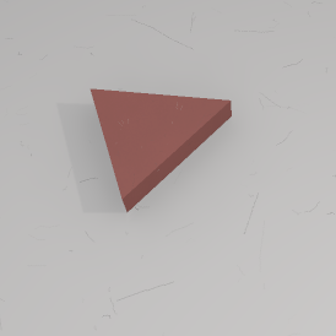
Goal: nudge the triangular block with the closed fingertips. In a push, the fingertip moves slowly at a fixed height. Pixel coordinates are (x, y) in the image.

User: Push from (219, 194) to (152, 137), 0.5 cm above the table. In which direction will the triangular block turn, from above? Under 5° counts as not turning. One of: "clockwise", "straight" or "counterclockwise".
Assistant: straight
